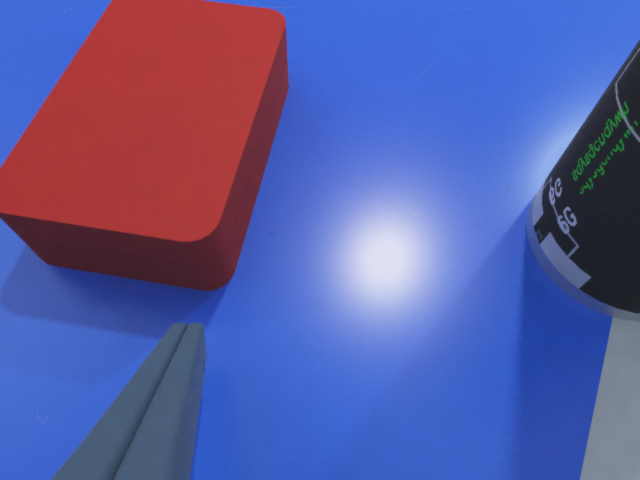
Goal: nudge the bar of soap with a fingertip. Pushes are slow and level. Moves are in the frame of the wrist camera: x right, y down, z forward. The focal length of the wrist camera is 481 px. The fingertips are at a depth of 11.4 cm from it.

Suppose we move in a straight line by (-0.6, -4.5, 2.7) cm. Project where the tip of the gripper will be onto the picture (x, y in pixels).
(195, 167)

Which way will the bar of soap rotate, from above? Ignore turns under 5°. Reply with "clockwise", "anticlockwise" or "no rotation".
anticlockwise

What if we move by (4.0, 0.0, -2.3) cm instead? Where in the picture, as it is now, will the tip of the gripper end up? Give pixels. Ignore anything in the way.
(368, 364)

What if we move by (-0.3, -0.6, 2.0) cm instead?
(199, 302)

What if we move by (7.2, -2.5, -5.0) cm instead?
(628, 226)

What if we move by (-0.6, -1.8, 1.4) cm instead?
(180, 259)
